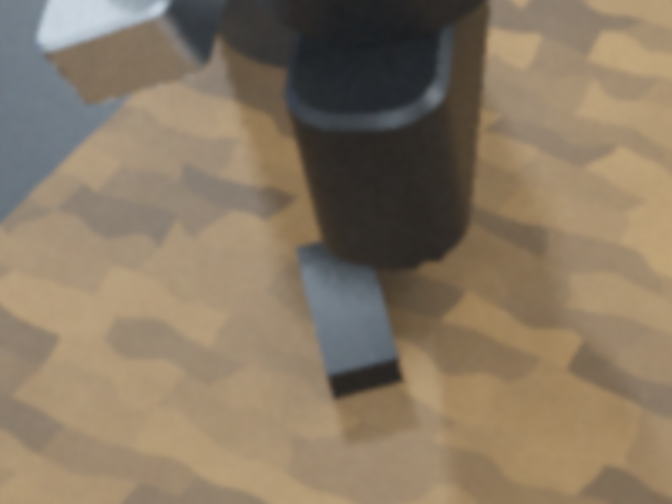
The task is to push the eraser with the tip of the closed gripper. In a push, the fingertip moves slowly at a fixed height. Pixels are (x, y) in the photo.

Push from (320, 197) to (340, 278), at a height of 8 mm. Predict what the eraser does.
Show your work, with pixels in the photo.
In the photo, it goes mostly down.
The center of mass is at (348, 313). Projected to the push's height, it's at (347, 309).
The push's line passes through the center of mass.
Pushing down, through the center of mass, slides it with almost no turn.
Answer: It slides along with almost no turn.
